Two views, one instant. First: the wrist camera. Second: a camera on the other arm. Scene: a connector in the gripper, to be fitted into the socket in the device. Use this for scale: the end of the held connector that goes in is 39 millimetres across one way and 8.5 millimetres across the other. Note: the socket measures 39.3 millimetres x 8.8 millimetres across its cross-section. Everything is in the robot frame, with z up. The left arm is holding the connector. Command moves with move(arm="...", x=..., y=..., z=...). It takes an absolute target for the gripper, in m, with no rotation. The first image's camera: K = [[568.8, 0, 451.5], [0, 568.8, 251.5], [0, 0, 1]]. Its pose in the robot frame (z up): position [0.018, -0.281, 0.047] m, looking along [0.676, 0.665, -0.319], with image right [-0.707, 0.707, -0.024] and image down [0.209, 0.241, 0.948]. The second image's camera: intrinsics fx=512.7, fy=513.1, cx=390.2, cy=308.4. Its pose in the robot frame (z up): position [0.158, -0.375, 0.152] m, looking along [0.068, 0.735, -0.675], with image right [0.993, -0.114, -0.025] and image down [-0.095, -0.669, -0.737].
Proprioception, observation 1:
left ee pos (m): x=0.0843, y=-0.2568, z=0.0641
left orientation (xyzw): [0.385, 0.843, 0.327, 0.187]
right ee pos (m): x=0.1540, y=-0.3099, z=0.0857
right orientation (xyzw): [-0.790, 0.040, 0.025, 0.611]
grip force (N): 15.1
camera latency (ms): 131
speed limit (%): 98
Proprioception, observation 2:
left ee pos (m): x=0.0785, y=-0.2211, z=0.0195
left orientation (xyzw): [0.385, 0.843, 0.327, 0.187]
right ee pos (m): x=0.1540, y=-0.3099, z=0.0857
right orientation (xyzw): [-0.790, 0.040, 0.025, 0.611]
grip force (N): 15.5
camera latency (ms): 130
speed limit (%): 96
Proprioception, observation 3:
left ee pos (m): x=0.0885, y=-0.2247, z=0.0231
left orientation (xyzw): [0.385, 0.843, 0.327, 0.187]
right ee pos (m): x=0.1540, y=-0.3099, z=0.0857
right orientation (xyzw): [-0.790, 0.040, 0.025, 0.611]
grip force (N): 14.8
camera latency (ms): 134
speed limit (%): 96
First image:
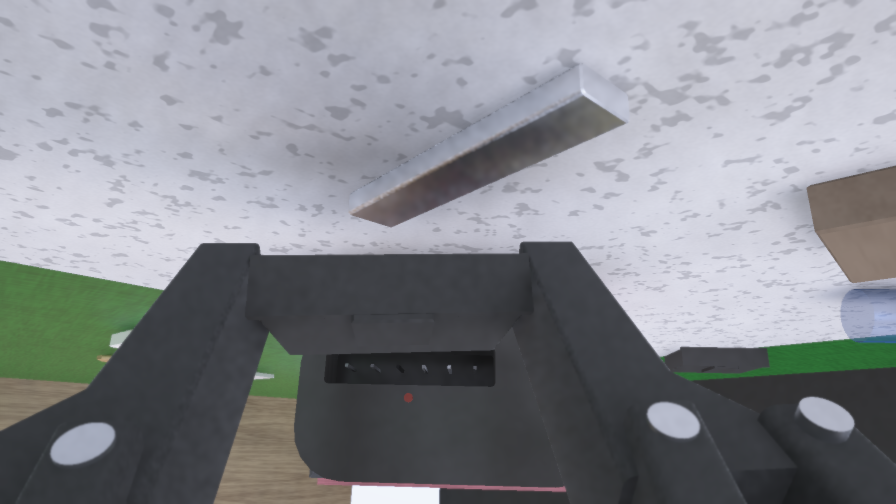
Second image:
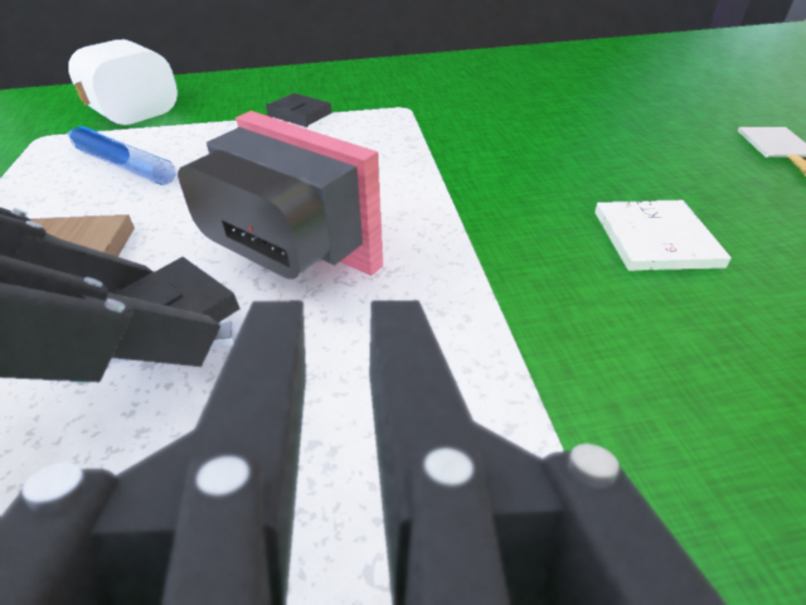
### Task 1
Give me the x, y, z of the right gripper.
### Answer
x=0.1540, y=-0.3099, z=0.0857

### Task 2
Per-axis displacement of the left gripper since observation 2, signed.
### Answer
x=0.0100, y=-0.0036, z=0.0036

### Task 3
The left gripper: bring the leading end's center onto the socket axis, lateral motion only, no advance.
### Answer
move(arm="left", x=0.0879, y=-0.2242, z=0.0265)
